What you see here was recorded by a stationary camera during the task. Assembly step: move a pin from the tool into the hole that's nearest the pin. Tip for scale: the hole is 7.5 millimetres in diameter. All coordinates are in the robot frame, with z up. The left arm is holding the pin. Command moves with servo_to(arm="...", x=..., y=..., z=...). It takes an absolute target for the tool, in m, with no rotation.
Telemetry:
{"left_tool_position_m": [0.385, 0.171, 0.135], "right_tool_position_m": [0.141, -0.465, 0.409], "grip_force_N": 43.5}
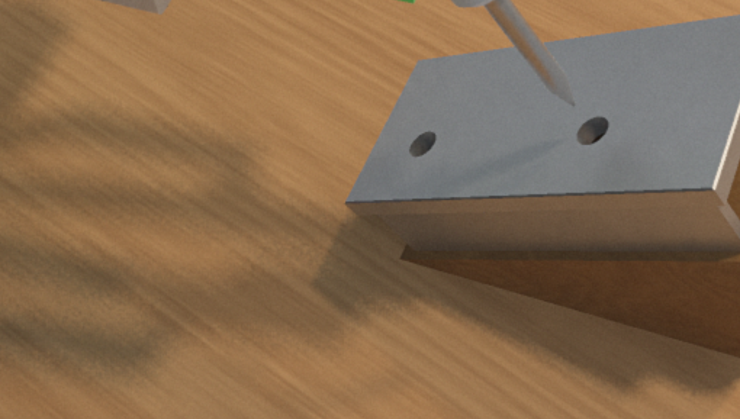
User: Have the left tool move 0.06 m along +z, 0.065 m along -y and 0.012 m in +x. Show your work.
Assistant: Now at [0.385, 0.171, 0.135]
Move by [0.012, -0.065, 0.060]
x: 0.385 + 0.012 = 0.397
y: 0.171 - 0.065 = 0.106
z: 0.135 + 0.060 = 0.195
Answer: servo_to(arm="left", x=0.397, y=0.106, z=0.195)
